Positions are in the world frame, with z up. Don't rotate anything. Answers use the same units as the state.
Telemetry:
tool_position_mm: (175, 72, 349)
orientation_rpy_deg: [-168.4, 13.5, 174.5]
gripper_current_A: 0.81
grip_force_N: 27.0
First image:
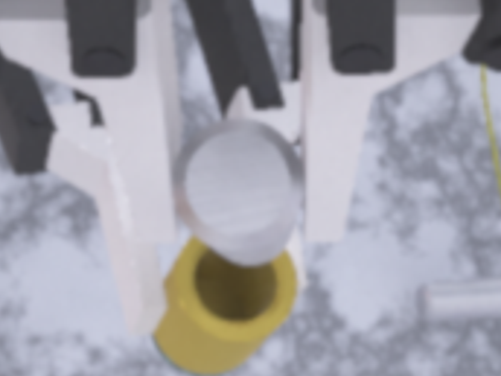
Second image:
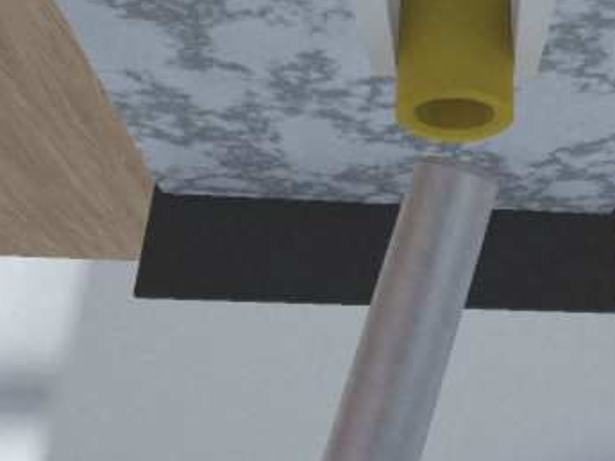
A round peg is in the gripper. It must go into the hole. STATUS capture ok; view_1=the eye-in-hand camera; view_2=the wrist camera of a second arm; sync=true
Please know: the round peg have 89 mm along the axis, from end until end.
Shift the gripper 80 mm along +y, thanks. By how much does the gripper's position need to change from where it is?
(0, 80, 0)
